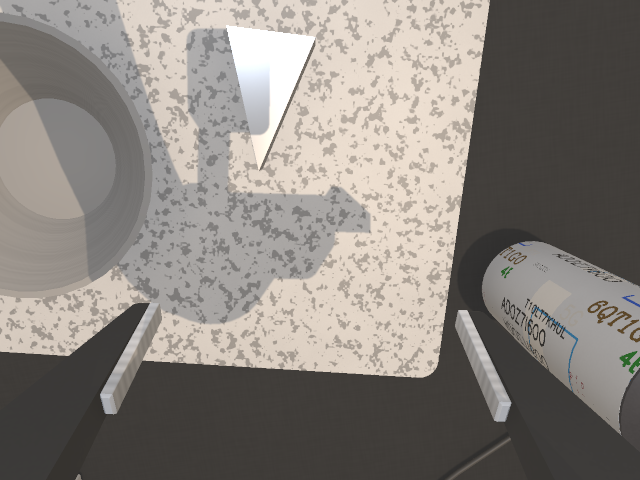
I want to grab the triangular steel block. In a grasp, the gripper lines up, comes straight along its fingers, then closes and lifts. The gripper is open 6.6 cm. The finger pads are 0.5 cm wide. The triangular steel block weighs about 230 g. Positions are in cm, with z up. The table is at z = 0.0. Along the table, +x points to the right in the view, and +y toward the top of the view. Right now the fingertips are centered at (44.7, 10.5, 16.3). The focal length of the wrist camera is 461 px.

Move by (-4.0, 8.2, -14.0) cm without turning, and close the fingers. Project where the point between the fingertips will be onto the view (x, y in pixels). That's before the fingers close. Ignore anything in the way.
(228, 43)

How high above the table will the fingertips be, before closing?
2.3 cm

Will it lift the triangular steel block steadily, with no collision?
No
